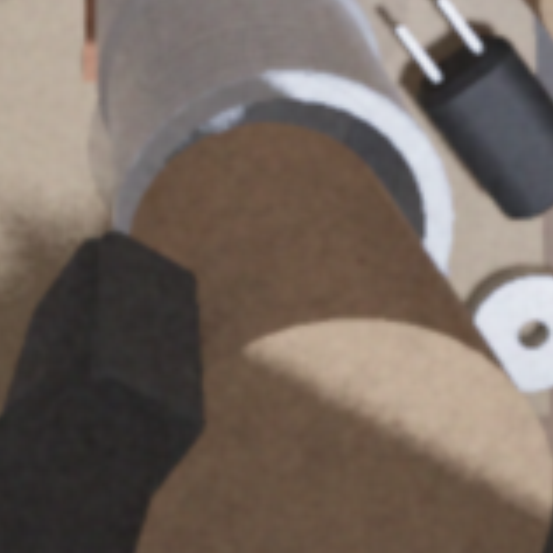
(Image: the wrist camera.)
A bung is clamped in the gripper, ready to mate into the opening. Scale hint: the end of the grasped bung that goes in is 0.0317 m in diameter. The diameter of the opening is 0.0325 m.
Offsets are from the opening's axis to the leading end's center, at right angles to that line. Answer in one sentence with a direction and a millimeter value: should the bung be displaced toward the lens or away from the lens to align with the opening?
It should be displaced 2.4 mm away from the lens.
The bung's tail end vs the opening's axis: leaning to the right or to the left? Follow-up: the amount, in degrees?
right, 1 degree
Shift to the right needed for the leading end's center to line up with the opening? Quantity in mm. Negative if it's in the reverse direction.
+2.7
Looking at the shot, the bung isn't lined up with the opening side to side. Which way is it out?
Left
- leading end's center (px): (262, 249)
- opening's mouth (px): (283, 233)
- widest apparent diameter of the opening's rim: 288 px
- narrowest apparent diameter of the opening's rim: 260 px
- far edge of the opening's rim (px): (317, 356)
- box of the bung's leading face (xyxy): [127, 123, 396, 368]
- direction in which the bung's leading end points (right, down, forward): [-0.06, -0.29, 0.96]
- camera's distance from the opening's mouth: 16.5 cm
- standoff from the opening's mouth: 7.1 mm
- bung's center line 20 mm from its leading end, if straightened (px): (286, 343)
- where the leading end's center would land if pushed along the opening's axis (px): (255, 221)
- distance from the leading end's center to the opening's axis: 3.6 mm
